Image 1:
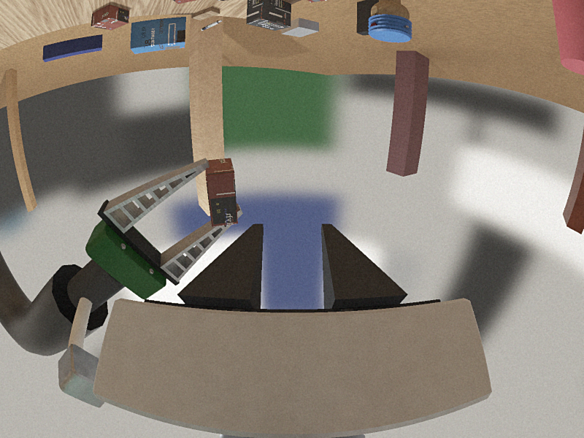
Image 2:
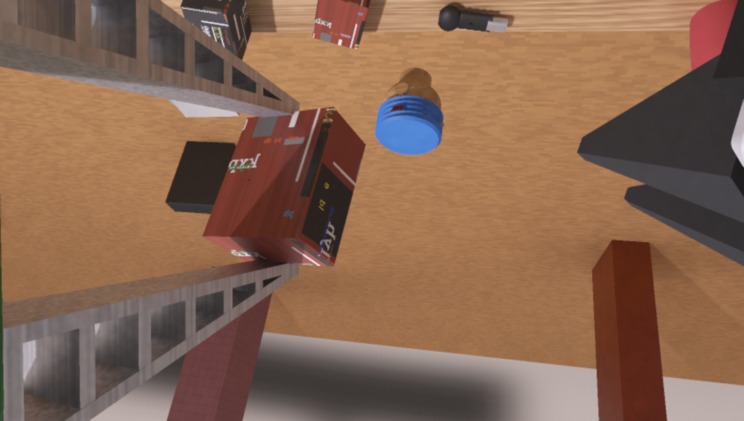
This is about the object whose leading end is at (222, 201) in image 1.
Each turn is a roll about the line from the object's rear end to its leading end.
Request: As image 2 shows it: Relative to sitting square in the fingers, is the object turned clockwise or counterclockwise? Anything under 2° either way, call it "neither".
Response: clockwise
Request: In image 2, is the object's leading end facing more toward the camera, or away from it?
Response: toward
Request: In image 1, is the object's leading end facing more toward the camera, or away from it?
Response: toward
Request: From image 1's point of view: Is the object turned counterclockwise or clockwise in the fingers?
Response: clockwise
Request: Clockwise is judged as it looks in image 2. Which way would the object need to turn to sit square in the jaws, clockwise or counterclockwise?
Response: counterclockwise
